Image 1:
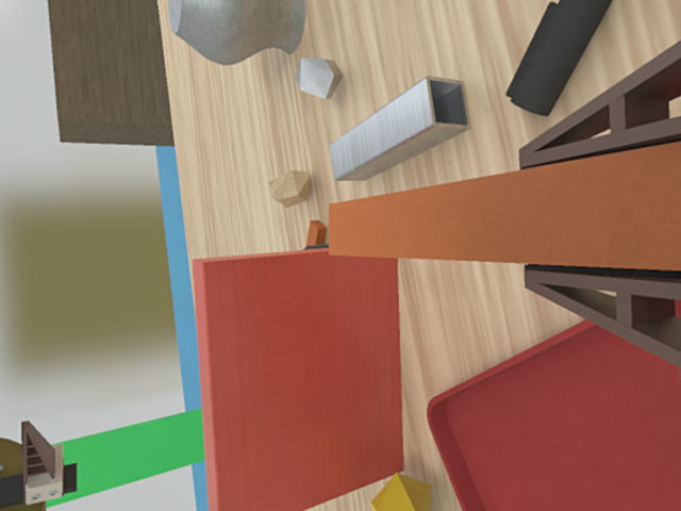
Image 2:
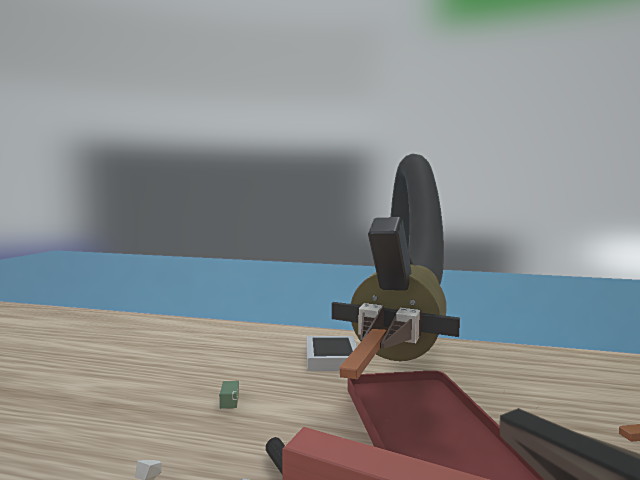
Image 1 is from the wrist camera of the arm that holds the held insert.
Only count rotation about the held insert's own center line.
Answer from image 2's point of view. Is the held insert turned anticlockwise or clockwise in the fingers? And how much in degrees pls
Anticlockwise, 4°
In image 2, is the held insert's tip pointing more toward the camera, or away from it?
Toward
